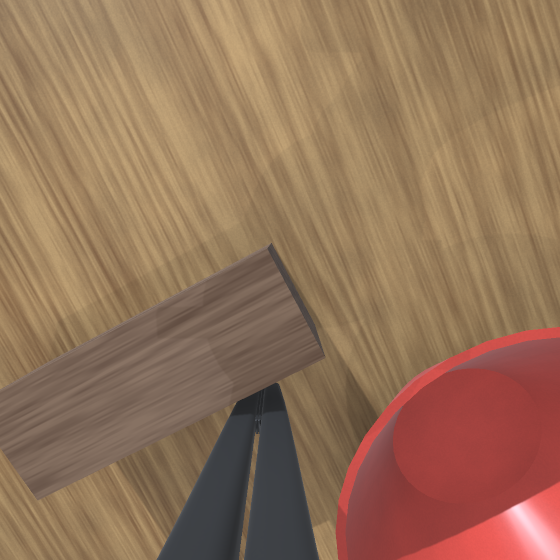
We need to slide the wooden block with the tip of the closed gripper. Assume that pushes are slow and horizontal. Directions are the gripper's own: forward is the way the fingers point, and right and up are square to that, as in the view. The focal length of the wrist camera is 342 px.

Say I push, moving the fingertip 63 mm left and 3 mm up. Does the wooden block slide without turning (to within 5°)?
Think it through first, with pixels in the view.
The push goes from (263, 386) to (131, 381).
In the view, it goes mostly left.
The center of mass is at (165, 360). Projected to the push's height, it's at (174, 349).
The push's line passes below the center of mass.
Pushing left, below the center of mass, turns it clockwise.
Answer: No.
